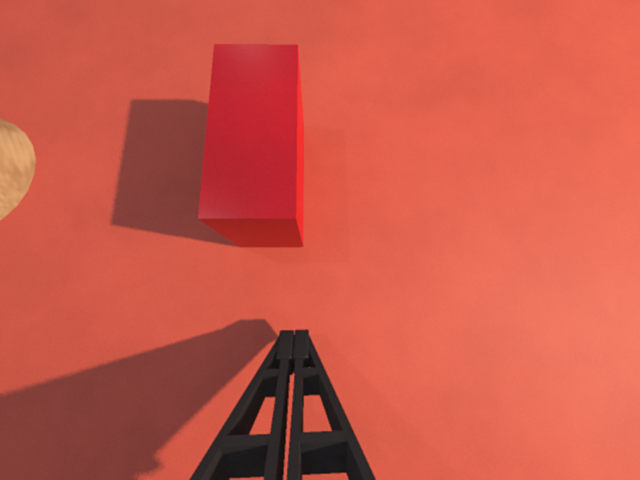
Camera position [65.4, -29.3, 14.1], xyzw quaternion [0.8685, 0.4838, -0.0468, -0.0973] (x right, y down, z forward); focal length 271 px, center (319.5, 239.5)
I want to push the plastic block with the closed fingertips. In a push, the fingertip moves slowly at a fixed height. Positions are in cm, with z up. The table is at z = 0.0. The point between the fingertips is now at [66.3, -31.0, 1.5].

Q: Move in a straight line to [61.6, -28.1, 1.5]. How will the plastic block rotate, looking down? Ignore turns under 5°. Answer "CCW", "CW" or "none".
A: CCW

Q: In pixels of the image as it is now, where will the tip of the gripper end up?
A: [295, 217]

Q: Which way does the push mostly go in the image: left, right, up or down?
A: up

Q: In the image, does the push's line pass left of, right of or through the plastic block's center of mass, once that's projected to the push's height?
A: Right of it

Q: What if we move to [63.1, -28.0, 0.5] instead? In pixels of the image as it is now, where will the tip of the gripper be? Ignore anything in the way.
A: [314, 244]
